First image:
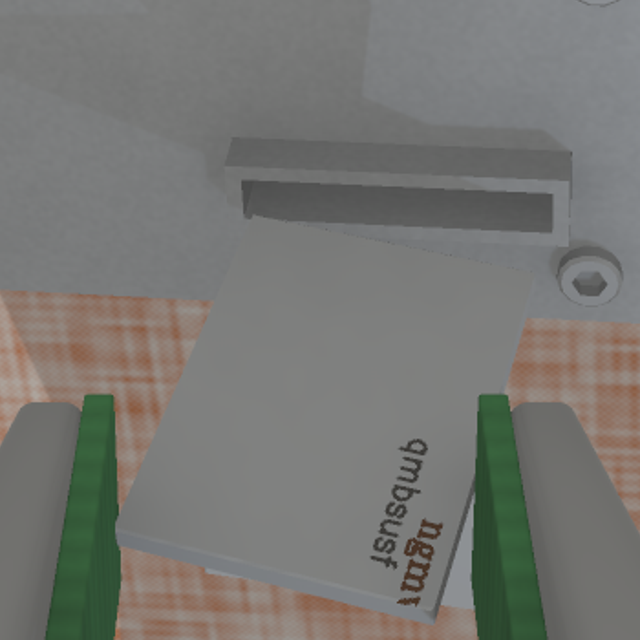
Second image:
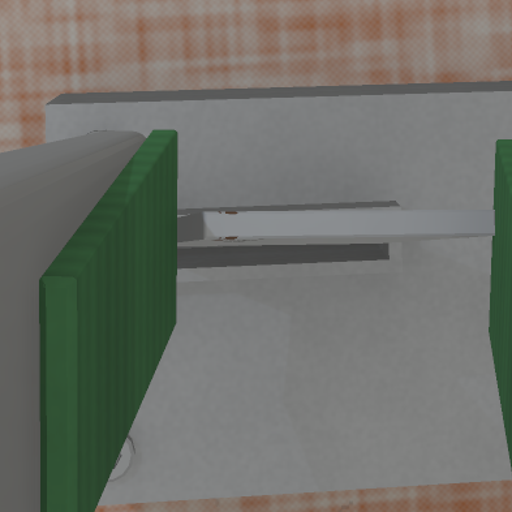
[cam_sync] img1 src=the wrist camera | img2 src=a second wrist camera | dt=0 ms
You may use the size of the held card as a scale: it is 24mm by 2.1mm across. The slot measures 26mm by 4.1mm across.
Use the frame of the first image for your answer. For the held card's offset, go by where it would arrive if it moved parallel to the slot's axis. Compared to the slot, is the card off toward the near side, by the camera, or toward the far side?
Toward the far side, 1.6 mm.
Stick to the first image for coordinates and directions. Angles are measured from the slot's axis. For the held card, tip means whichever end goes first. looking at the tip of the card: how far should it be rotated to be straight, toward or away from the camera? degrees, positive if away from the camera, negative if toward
+11.2°
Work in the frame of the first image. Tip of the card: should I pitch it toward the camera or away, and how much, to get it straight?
Away, 11.2°
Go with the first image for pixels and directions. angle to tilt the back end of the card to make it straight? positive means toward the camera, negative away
+11.2°
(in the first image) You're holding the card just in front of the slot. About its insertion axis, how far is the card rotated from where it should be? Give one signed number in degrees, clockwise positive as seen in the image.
+2.3°
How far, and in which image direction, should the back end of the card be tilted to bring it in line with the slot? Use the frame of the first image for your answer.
8.8° to the right
